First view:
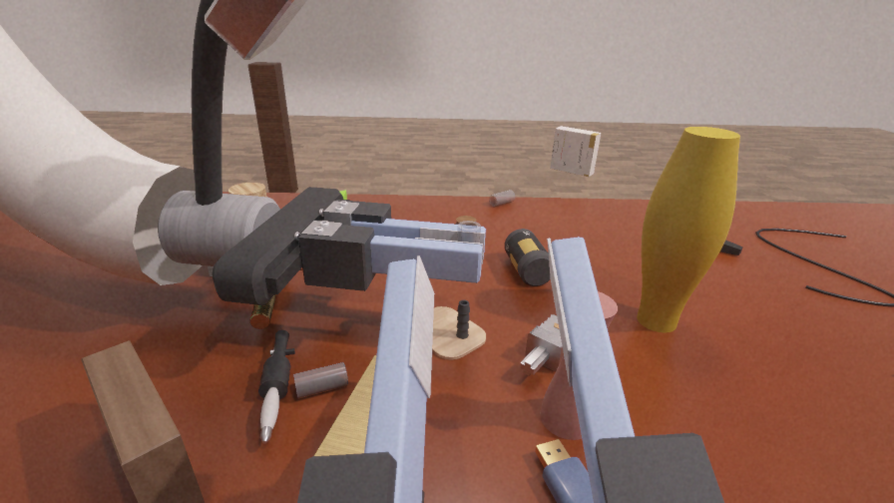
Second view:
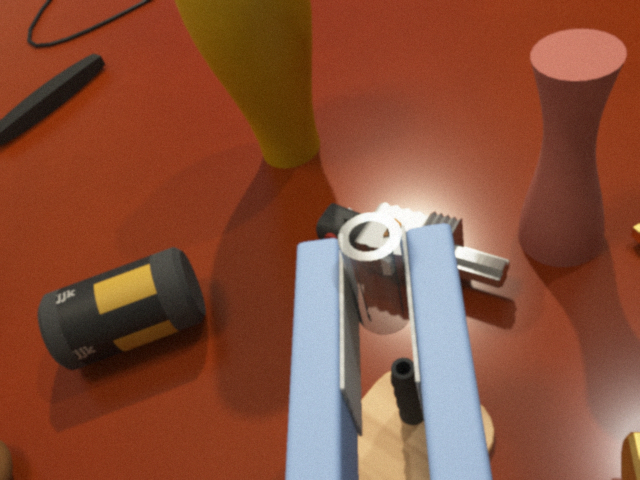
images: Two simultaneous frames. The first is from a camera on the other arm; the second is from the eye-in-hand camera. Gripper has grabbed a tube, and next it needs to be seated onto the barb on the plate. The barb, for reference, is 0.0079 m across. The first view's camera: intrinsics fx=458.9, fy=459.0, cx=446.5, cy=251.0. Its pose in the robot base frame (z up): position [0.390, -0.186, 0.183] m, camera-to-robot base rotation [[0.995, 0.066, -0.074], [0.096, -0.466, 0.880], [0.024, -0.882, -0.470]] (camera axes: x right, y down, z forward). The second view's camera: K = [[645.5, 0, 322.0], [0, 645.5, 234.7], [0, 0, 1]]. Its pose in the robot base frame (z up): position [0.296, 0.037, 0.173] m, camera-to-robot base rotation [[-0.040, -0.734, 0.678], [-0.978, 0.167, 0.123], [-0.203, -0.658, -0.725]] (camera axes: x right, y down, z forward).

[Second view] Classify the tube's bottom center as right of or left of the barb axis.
Left
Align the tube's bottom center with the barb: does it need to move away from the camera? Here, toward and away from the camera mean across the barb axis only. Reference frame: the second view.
No
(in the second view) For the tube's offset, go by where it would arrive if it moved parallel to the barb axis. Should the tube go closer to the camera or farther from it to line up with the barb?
Closer
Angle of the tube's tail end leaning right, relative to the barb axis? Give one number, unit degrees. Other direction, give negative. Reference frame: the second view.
1
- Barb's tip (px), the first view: (464, 302)
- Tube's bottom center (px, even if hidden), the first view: (467, 266)
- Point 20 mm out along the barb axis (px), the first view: (465, 274)
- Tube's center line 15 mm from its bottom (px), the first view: (468, 243)
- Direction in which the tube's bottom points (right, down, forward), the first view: [-0.02, 0.88, 0.48]
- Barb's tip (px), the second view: (403, 368)
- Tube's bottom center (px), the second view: (385, 311)
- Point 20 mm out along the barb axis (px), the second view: (393, 324)
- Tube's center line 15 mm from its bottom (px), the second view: (376, 270)
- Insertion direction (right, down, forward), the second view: [0.20, 0.66, 0.72]
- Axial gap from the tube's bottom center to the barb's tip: 24 mm
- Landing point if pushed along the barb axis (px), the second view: (397, 366)
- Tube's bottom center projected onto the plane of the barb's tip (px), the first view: (465, 301)
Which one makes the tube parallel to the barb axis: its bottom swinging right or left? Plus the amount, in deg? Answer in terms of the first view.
0°
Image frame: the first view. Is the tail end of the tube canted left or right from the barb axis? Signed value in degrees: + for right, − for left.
0
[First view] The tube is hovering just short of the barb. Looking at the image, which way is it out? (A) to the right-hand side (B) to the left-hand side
A
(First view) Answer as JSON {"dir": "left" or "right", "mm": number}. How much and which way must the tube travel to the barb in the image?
{"dir": "left", "mm": 1}
